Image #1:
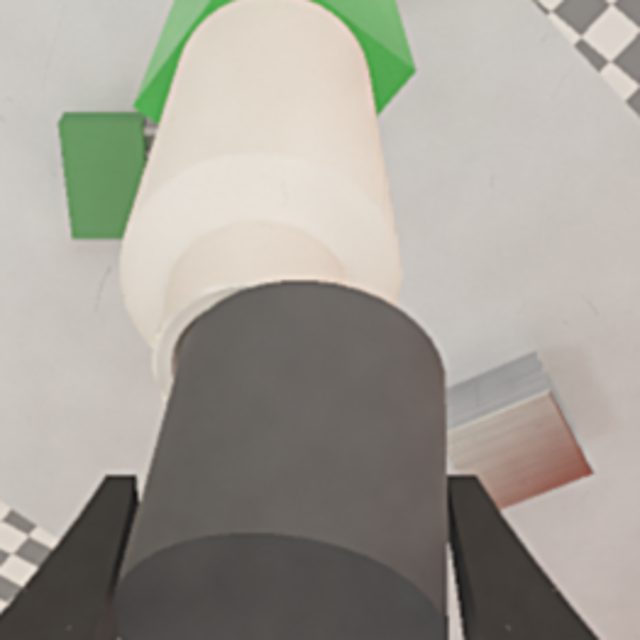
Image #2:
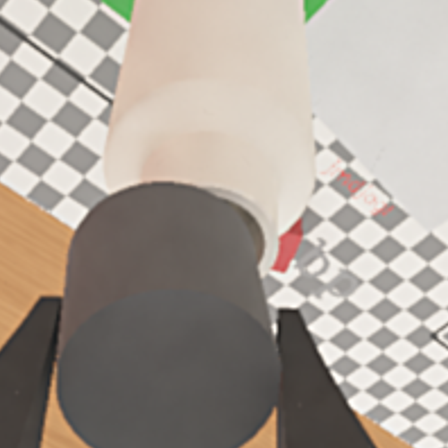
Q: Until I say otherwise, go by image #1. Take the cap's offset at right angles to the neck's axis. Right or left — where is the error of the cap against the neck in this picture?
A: Right
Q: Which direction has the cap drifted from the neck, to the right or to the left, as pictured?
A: It has drifted to the right.
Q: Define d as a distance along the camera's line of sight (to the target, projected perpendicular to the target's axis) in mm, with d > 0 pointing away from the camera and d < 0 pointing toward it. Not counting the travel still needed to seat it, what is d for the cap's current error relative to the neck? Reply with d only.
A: -1.7
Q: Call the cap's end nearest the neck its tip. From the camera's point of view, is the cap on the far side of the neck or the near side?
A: The near side
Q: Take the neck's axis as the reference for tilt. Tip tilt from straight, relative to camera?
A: 10° toward the camera.
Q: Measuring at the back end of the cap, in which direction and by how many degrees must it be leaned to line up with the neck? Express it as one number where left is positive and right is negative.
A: -6°
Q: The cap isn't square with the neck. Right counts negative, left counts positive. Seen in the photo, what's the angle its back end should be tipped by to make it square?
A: -6°
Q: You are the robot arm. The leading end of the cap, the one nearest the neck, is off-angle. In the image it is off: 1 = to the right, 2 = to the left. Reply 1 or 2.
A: 1
